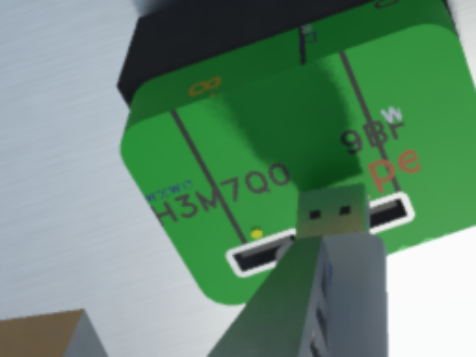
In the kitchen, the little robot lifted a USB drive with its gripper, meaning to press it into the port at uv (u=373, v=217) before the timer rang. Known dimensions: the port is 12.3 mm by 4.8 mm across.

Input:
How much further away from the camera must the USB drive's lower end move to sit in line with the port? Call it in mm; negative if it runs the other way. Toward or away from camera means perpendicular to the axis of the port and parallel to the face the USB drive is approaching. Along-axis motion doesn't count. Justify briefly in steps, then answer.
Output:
Leading end at [334, 194], port at [373, 217]
Gap along the axis ≈ 2.5 mm
Pushed straight in, it lands at [333, 186]
Its miss has a component of 36.5 px nearer to the camera
Scale that way ≈ 4.41 px/mm
Offset = 36.5 / 4.41 = 8.3 mm
Answer: +8.3
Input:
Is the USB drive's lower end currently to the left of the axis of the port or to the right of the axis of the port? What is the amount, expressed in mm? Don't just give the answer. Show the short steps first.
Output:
Leading end at [334, 194], port at [373, 217]
Gap along the axis ≈ 2.5 mm
Pushed straight in, it lands at [333, 186]
Its miss has a component of 35.8 px to the left
Scale that way ≈ 5.51 px/mm
Offset = 35.8 / 5.51 = 6.5 mm
Answer: 6.5 mm left
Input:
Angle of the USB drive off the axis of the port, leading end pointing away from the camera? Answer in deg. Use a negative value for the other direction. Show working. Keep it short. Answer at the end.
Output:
If it were straight, the USB drive would be seen about 37° from end-on
It's seen about 51° from end-on
Its tail end leans 51 - 37 = 14° further from the camera, so its leading end points nearer to the camera
Answer: -14
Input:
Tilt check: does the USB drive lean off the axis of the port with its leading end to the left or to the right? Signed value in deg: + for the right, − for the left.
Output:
+6
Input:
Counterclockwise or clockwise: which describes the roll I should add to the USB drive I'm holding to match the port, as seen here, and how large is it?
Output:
Counterclockwise, 7°.
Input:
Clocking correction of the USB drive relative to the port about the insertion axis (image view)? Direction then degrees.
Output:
CCW 7 deg
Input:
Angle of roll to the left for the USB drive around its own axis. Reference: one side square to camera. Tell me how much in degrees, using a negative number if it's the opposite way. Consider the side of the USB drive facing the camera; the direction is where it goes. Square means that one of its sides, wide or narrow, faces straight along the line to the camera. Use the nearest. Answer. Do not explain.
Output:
+14
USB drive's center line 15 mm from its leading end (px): [331, 266]
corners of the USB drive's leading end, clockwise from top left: [297, 191], [364, 181], [369, 197], [304, 206]
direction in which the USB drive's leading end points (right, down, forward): [-0.03, -0.69, 0.72]
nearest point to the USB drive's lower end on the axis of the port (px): [374, 225]
